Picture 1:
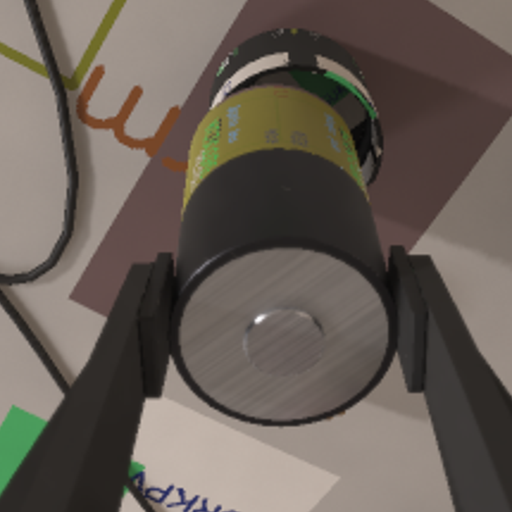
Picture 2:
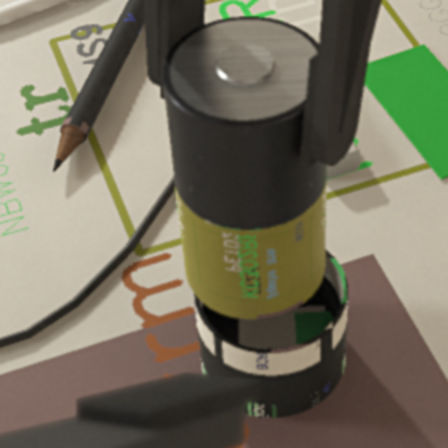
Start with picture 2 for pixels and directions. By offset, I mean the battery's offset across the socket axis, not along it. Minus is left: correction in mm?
4 mm

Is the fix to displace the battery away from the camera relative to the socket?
No

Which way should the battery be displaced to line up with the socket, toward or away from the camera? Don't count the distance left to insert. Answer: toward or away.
toward

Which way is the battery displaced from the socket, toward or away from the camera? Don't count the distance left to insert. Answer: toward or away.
away
